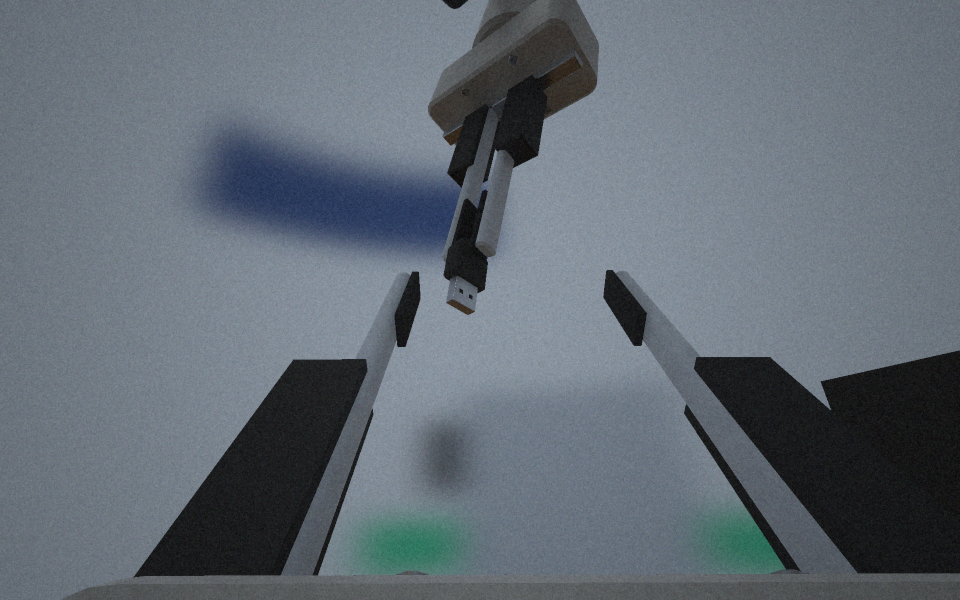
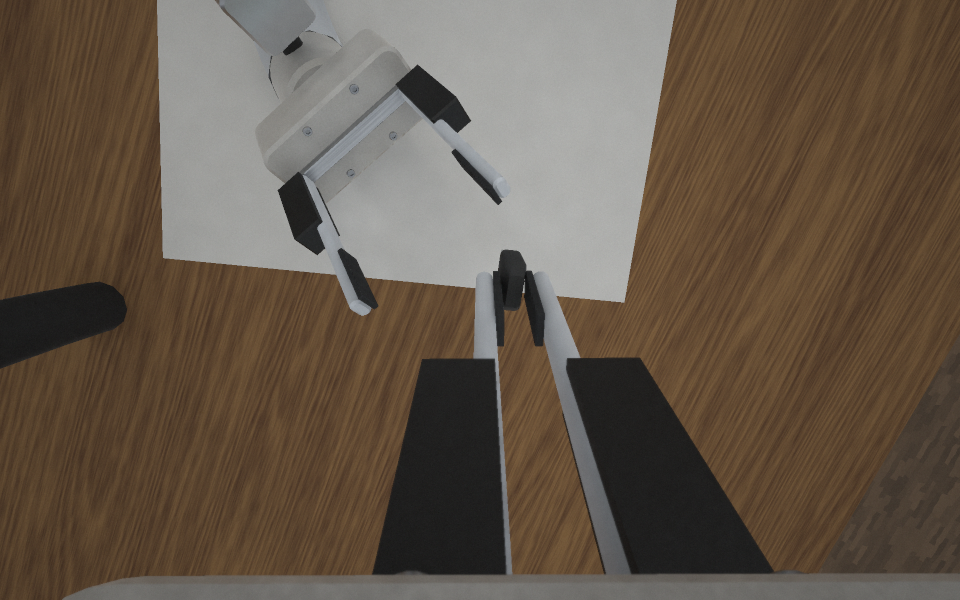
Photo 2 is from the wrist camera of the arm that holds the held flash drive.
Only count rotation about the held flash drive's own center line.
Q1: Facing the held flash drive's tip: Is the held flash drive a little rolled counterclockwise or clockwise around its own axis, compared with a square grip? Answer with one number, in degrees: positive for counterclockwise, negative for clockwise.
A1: 7
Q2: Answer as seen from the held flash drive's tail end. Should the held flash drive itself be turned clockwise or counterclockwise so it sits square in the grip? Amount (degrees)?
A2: counterclockwise, 7°
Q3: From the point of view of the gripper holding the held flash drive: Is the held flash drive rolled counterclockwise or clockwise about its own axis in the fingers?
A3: clockwise
